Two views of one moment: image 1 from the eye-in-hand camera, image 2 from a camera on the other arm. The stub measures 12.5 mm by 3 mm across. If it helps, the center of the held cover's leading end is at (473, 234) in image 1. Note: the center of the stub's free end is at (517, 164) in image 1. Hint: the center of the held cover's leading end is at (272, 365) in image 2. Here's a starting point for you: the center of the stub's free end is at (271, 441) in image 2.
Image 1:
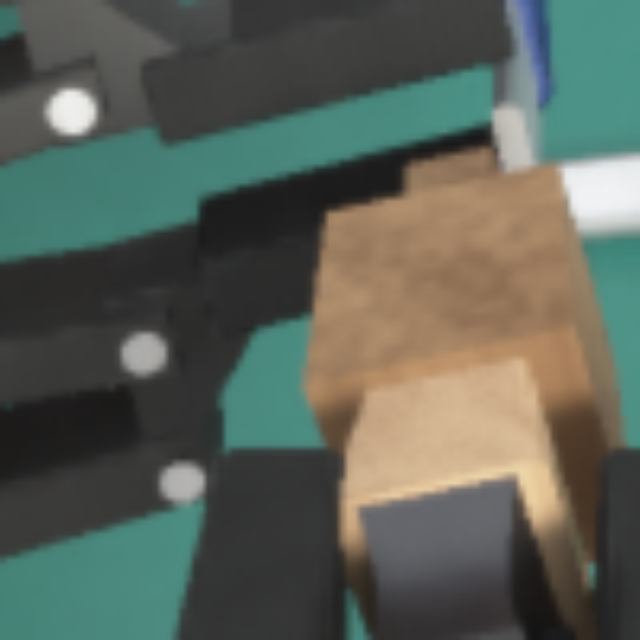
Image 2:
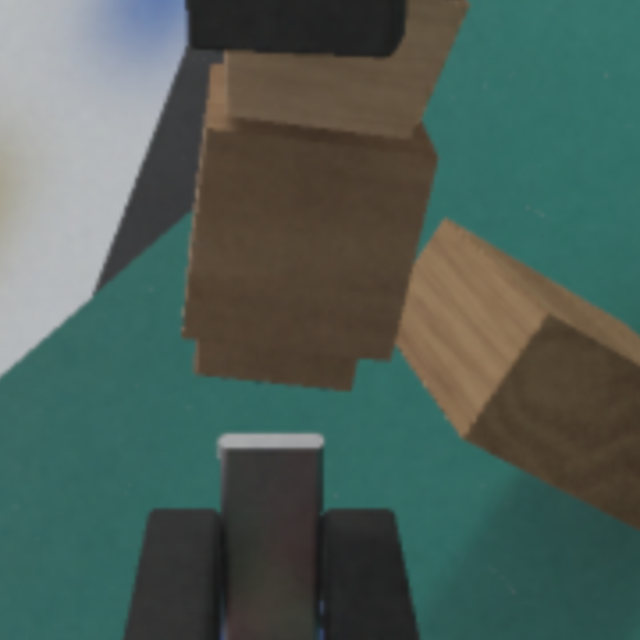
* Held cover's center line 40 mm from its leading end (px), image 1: (475, 559)
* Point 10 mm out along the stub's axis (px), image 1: (519, 210)
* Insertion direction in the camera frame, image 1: [0.00, -0.26, 0.97]
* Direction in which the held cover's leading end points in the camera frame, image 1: [-0.01, -0.40, 0.92]
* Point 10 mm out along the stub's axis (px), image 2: (271, 368)
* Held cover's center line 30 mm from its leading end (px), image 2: (315, 114)
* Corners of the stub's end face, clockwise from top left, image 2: (220, 433), (323, 433), (324, 448), (219, 448)
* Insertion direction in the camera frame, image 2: [0.00, 0.93, 0.36]
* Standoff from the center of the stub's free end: 13.0 mm
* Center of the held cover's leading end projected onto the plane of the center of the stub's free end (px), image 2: (272, 462)
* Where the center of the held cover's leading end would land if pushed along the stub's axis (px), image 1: (475, 174)
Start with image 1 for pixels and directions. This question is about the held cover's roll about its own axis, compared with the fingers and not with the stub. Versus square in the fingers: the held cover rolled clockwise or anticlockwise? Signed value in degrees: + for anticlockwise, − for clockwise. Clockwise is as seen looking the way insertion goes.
15
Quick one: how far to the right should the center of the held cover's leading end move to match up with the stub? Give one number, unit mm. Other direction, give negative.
4.1
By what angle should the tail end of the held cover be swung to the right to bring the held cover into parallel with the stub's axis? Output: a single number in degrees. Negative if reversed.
-1
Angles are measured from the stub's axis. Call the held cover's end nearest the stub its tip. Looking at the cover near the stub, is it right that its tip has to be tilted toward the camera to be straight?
No
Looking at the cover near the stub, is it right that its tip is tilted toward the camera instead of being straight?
Yes
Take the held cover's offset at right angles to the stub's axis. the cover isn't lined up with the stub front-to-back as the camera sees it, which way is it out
back, away from the camera
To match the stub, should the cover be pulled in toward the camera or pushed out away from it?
Pulled in
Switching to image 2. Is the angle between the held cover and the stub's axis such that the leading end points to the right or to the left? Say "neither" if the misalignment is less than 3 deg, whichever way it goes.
Left
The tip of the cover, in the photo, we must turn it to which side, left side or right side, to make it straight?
right
